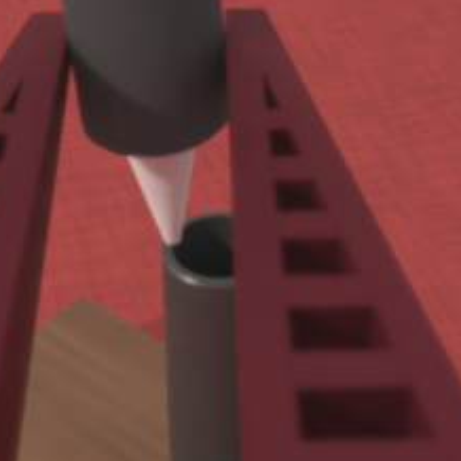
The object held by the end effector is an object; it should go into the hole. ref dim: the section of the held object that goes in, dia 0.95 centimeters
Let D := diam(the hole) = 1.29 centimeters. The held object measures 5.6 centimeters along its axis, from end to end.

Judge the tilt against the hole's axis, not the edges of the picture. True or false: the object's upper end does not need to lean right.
false

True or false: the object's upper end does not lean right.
true

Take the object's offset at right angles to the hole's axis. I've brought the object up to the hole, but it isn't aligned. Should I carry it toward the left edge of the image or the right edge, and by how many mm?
The right edge, 6 mm

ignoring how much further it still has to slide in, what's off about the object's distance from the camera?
it's too close

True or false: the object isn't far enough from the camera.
True

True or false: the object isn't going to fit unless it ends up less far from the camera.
False

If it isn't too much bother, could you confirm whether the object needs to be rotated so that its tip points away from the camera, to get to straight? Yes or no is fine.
Yes

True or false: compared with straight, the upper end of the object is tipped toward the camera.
False

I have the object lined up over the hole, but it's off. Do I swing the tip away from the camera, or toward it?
Away from the camera.
